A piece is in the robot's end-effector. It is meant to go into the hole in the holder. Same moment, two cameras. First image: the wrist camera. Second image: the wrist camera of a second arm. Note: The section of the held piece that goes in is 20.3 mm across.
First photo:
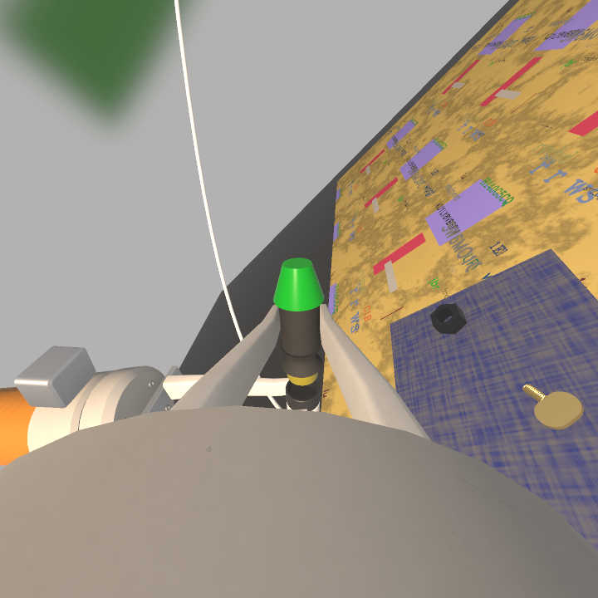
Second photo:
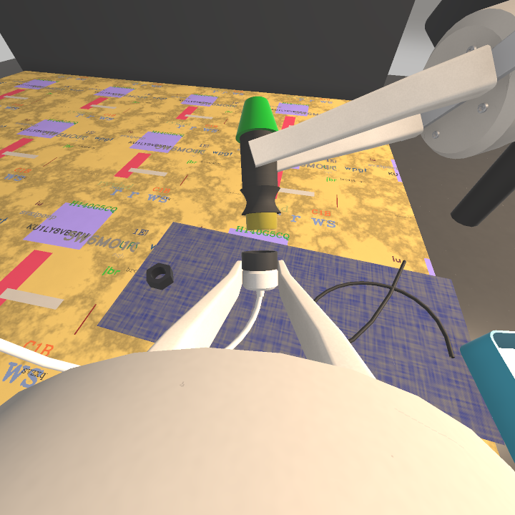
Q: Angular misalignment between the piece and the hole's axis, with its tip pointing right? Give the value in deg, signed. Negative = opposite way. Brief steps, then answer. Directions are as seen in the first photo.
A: Tip at (302, 374)
50 mm back along its center line: (299, 309)
If it were straight, that would be at (300, 310)
The difference has a component of 0.8 px left
At about 1.77 px/mm, that's 0.8 / 1.77 = 0.5 mm
Its tail end leans asin(0.5 / 50) = 1° that way, so its tip points right
Answer: 1
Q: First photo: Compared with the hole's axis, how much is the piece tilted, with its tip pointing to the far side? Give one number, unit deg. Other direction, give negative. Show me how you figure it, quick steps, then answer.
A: Tip at (302, 374)
50 mm back along its center line: (299, 309)
If it were straight, that would be at (300, 310)
The difference has a component of 1.3 px to the far side
At about 0.97 px/mm, that's 1.3 / 0.97 = 1.3 mm
Its tail end leans asin(1.3 / 50) = 1° that way, so its tip points to the near side
Answer: -1
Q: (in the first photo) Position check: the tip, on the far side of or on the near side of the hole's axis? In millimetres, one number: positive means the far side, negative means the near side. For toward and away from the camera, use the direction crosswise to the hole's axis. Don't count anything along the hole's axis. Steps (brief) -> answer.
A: The first photo: tip at (302, 374), hole at (302, 387)
The second photo: tip at (261, 229), hole at (259, 251)
Let g be the gap along the axis, d the offset away from the first photo's camera, and s the offset to the right in the first photo
s ≈ 0.2 mm
In the first photo it looks 8.1 mm out along the axis: 0.66 g + 0.75 d = 8.1
In the second photo it looks 14.5 mm out along the axis: 1.0 g + 0.07 s = 14.5
Solving: g = 14.5 mm, d = -1.9 mm
Answer: -1.9
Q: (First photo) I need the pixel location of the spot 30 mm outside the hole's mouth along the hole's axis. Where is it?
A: (301, 354)
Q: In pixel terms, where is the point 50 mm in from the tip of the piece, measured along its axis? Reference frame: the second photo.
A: (258, 150)
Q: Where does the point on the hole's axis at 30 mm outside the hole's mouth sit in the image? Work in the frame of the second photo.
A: (258, 205)
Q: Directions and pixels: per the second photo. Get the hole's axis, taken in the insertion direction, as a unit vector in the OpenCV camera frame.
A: [0.02, 1.00, 0.10]
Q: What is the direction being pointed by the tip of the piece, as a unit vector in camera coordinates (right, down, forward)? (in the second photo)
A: [0.05, 0.99, 0.11]
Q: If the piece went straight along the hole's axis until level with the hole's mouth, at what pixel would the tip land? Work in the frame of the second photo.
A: (262, 251)
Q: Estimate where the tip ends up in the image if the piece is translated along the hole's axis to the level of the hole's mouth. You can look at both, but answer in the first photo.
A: (303, 389)
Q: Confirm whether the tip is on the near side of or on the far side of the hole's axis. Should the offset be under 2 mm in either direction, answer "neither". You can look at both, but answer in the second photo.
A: neither
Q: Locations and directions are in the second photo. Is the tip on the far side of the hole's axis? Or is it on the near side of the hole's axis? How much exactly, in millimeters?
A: Far side, 0.3 mm
